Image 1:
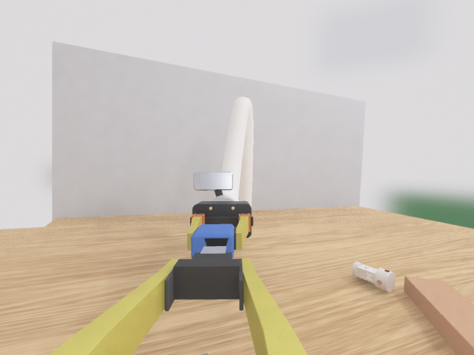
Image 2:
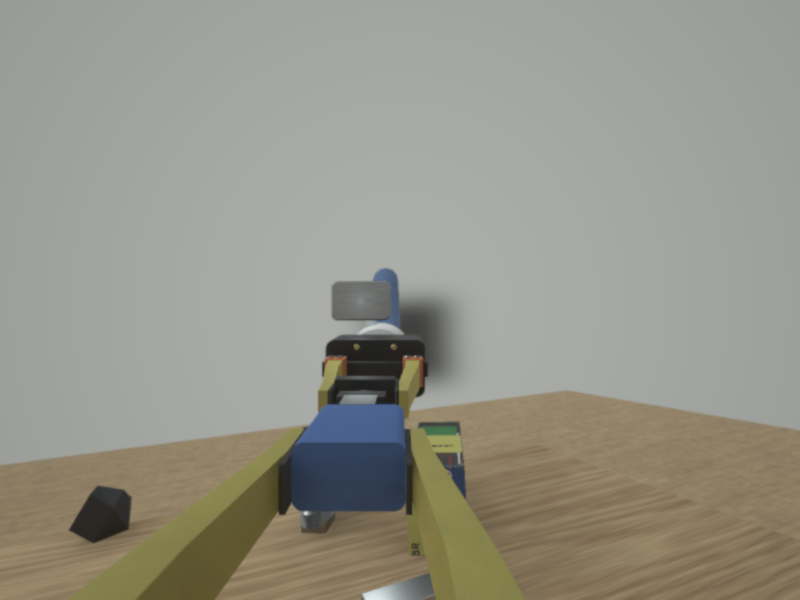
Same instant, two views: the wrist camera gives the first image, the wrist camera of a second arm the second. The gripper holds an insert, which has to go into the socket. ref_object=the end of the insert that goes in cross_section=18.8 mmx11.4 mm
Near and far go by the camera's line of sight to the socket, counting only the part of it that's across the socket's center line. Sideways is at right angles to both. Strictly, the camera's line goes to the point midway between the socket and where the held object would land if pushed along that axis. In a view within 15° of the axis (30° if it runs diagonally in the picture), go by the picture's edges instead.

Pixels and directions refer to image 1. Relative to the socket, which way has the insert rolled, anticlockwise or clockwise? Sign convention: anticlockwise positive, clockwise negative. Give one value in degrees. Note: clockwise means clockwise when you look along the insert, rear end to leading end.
0
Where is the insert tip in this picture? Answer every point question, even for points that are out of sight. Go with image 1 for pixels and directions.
(215, 252)
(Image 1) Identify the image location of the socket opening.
(216, 245)
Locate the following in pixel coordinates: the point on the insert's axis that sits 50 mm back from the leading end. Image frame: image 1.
(207, 277)
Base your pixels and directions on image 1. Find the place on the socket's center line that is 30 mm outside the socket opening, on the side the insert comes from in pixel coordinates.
(213, 256)
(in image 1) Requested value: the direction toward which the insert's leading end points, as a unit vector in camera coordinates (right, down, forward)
[0.00, 0.01, 1.00]
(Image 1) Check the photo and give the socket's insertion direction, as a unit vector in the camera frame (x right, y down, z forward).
[0.00, 0.02, 1.00]
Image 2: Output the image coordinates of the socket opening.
(354, 425)
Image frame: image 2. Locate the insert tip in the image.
(357, 414)
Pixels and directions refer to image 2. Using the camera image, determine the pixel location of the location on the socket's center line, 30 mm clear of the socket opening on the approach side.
(360, 408)
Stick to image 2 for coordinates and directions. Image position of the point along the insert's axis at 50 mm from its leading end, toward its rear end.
(365, 393)
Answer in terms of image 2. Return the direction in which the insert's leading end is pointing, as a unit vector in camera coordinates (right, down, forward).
[0.00, 0.00, -1.00]
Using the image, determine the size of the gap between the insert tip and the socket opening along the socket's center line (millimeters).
20.3 mm
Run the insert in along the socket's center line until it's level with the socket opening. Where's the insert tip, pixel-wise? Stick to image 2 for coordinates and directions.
(352, 426)
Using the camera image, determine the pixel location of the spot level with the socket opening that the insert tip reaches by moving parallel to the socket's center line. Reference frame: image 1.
(217, 246)
